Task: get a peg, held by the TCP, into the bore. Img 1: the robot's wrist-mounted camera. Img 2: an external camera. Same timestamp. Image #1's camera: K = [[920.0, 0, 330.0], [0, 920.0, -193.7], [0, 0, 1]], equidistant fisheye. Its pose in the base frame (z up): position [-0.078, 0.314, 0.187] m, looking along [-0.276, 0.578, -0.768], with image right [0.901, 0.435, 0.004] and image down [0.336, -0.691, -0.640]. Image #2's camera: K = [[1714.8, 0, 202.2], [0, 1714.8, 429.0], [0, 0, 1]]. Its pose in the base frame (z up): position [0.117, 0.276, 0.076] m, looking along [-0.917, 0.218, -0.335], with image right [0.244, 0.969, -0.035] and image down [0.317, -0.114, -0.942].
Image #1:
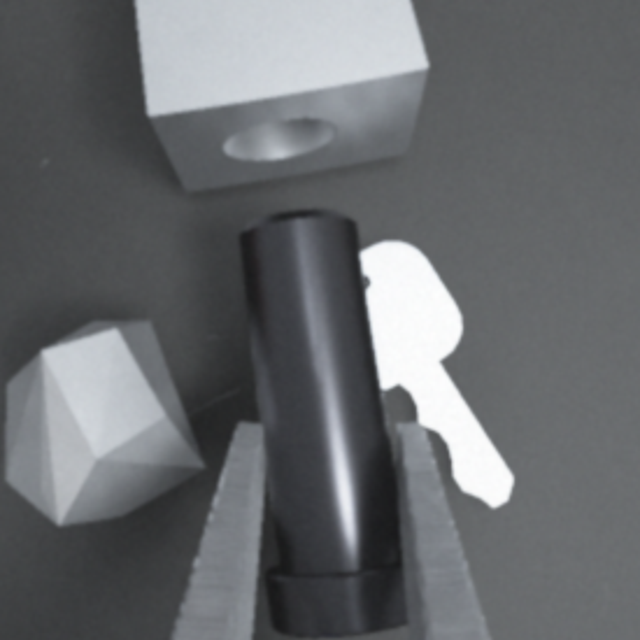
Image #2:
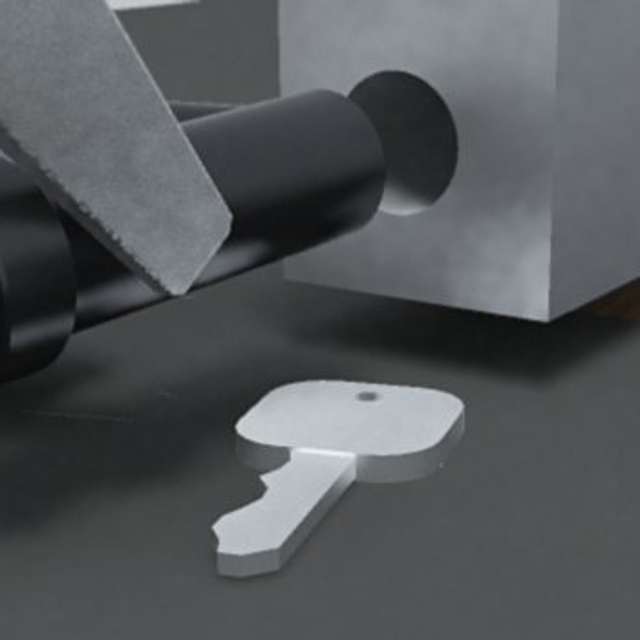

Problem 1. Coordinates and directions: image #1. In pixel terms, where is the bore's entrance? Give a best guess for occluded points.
(280, 140)
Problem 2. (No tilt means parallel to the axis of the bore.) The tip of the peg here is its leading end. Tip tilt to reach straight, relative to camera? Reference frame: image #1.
2° away from the camera.
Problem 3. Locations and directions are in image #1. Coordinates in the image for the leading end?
(296, 220)
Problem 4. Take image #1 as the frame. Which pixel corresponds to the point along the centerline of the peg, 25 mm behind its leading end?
(315, 364)
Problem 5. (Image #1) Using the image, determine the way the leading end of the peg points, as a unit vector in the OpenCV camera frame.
[-0.13, -0.78, 0.61]
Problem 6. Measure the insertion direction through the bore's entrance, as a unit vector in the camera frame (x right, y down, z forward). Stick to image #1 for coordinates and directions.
[-0.20, -0.75, 0.63]
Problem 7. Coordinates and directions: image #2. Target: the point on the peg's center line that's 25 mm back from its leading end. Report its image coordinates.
(208, 200)
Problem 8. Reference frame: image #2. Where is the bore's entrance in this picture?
(395, 143)
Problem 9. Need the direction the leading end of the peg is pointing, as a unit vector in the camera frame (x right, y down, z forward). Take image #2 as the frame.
[0.67, -0.30, 0.68]
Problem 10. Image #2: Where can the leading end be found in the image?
(334, 161)
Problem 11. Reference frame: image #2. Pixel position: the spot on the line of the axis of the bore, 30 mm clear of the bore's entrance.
(267, 181)
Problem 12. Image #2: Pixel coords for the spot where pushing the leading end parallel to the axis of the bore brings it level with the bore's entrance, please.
(395, 143)
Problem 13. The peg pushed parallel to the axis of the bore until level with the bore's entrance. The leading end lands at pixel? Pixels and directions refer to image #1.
(280, 140)
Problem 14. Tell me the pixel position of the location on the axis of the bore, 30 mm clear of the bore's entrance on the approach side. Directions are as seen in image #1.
(313, 304)
